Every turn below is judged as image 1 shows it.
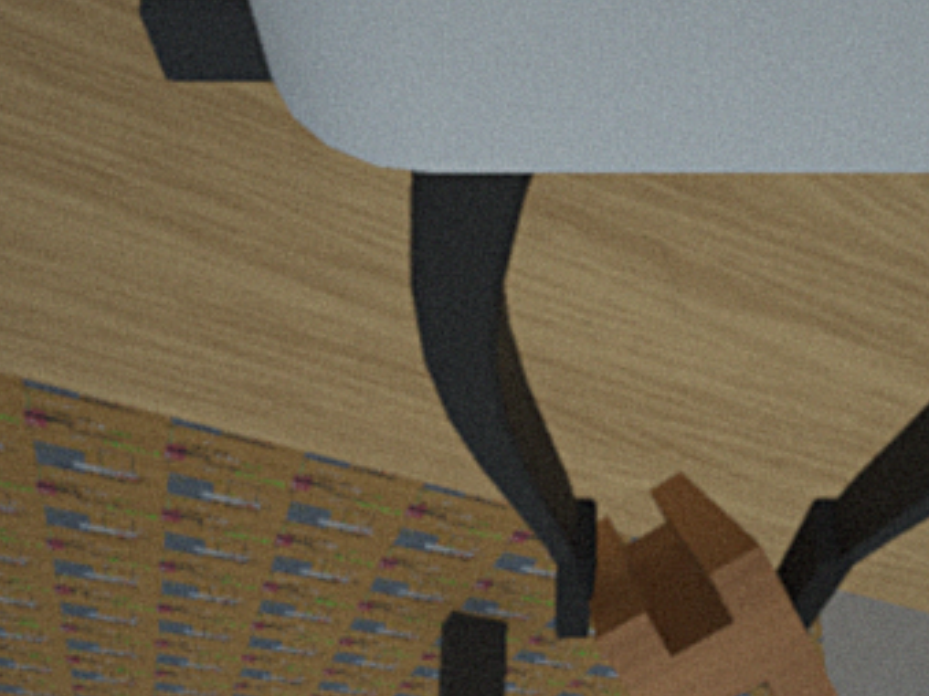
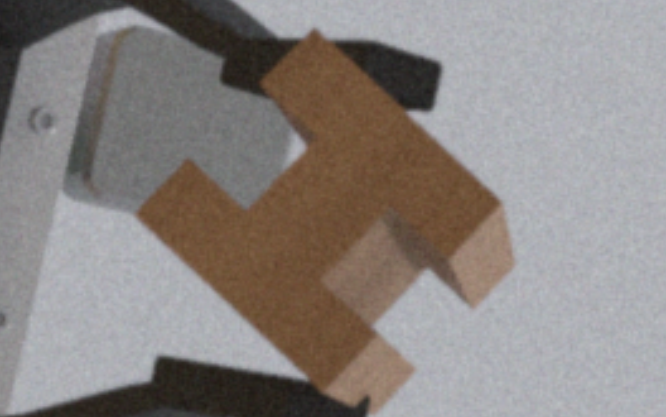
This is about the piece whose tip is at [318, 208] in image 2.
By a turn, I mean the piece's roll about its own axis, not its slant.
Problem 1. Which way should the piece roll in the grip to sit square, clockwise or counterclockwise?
Clockwise
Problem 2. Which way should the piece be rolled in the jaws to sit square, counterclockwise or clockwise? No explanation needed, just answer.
Clockwise
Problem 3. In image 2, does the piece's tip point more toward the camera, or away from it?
Toward
